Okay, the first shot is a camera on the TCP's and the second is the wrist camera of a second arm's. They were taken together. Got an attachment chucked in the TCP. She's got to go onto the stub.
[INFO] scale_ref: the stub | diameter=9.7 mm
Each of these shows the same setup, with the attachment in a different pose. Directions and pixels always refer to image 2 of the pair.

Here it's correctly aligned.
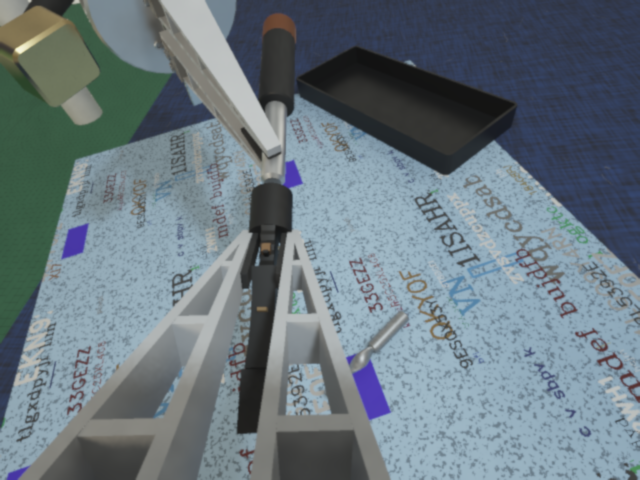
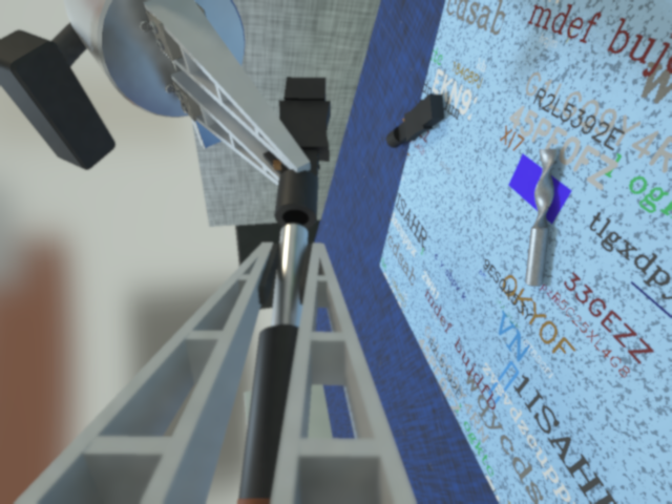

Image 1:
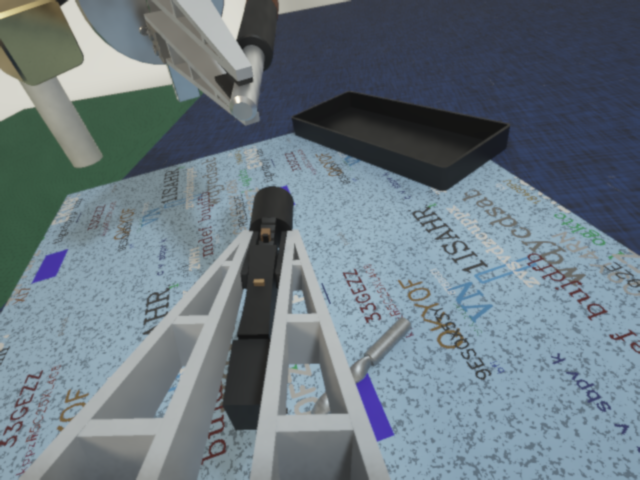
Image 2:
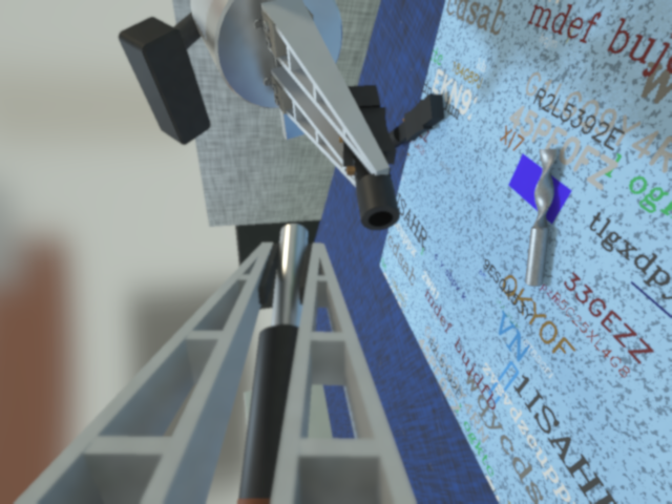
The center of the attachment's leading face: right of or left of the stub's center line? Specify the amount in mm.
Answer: 33.1 mm right
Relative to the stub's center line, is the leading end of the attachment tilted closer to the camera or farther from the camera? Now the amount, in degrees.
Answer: 0°
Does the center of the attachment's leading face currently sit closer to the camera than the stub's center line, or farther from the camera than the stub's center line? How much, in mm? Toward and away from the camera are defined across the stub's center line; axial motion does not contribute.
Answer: 8.9 mm farther
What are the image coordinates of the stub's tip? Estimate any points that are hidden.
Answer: [294, 229]
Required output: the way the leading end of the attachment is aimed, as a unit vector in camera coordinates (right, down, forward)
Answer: [0.09, 0.83, -0.55]

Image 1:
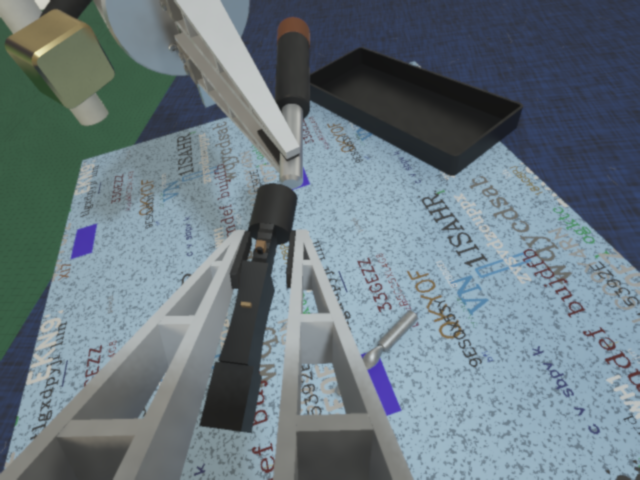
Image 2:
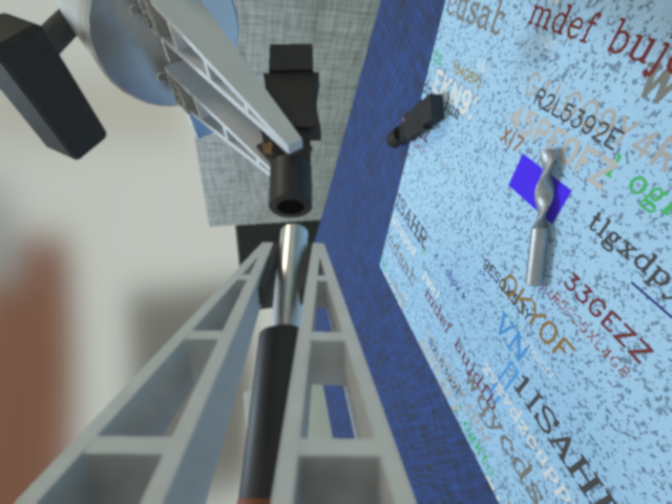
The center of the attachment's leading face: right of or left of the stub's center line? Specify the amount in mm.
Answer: 2.2 mm left
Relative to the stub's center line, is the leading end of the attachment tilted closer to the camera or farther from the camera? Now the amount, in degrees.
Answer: 7° farther
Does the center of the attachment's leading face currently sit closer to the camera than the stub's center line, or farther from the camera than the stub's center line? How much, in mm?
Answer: 4.8 mm closer
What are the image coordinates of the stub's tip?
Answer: [294, 229]
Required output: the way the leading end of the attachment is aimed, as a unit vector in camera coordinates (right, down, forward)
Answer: [0.04, 0.90, -0.43]

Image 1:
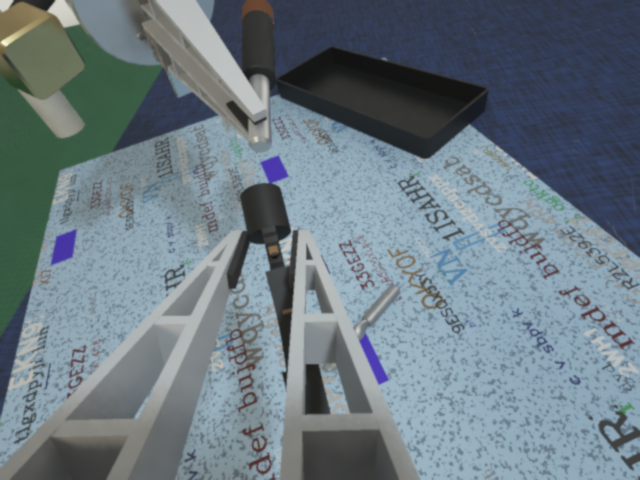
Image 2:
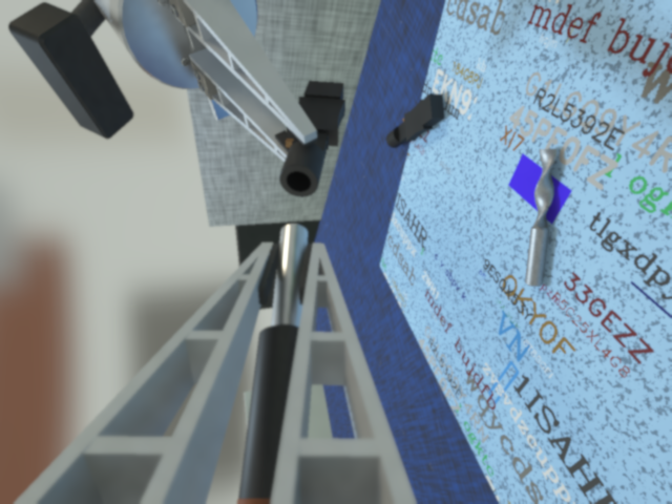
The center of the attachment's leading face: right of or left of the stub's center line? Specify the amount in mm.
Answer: 0.0 mm
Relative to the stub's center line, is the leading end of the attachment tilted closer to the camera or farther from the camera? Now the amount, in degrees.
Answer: 9° closer
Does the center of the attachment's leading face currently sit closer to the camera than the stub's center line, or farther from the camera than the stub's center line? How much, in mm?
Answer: 0.2 mm closer
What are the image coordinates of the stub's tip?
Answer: [294, 229]
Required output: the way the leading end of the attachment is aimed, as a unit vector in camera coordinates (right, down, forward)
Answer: [-0.12, 0.72, -0.68]

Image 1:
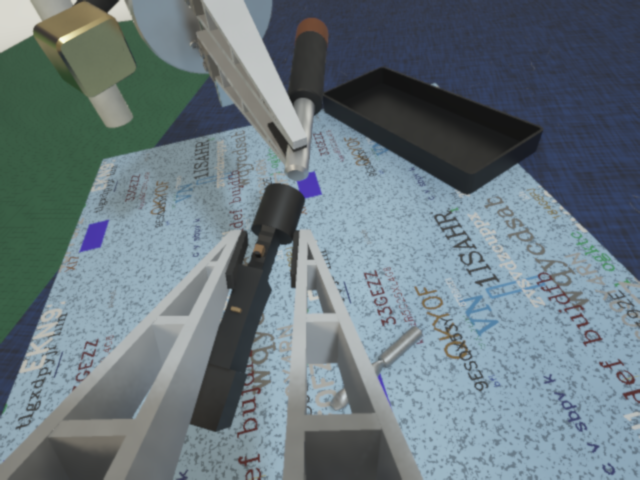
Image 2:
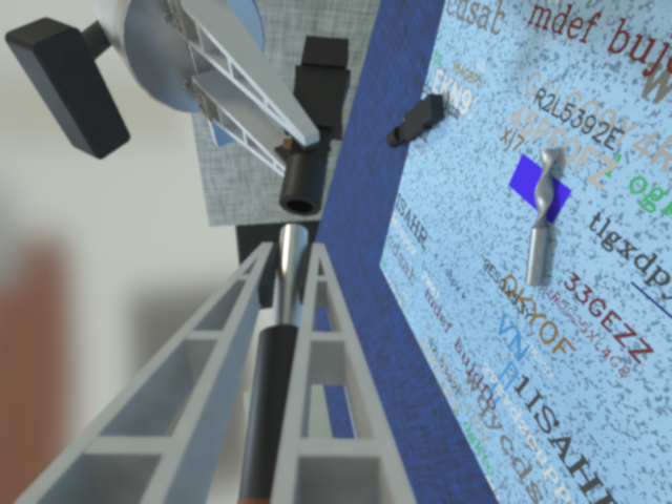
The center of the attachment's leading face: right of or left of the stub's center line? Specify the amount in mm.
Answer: 1.2 mm right
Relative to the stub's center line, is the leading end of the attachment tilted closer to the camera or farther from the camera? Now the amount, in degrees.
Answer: 12° farther
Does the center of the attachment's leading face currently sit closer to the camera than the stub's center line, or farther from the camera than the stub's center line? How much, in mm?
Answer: 3.5 mm closer
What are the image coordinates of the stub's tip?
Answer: [294, 229]
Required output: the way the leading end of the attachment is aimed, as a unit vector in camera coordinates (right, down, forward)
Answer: [-0.12, 0.92, -0.38]
